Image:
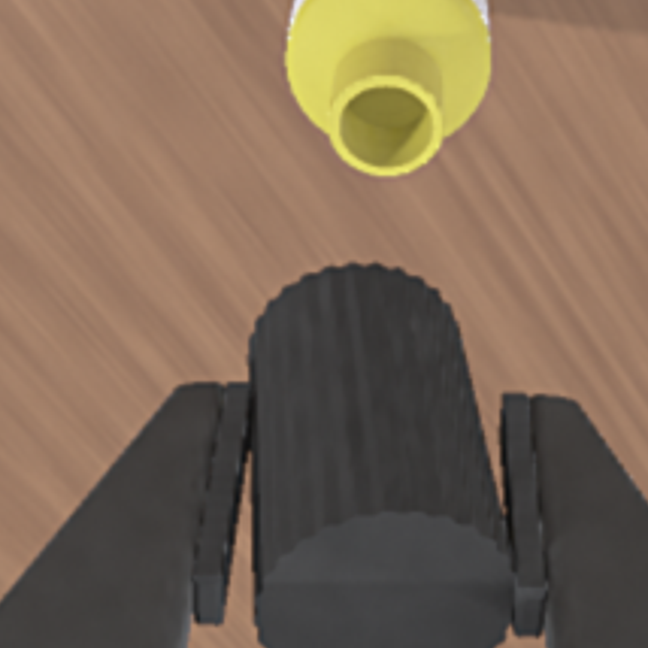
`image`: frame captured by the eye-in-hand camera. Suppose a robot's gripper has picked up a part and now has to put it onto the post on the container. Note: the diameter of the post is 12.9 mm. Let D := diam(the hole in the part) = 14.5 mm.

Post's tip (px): (386, 127)
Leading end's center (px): (354, 349)
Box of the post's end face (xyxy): [328, 76, 444, 176]
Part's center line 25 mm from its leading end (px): (384, 578)
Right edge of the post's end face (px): (444, 130)
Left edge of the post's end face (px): (328, 124)
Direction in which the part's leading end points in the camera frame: [-0.10, -0.47, 0.88]
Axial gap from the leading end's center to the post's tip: 40.5 mm
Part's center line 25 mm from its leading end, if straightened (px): (340, 580)
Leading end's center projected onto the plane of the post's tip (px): (369, 114)

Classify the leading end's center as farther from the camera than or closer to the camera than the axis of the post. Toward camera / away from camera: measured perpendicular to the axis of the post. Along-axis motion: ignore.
Closer

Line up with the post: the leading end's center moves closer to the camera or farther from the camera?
Farther

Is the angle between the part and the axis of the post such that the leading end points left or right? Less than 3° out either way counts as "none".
Left

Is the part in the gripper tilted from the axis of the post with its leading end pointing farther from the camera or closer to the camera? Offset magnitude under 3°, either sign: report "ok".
ok
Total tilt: 7°
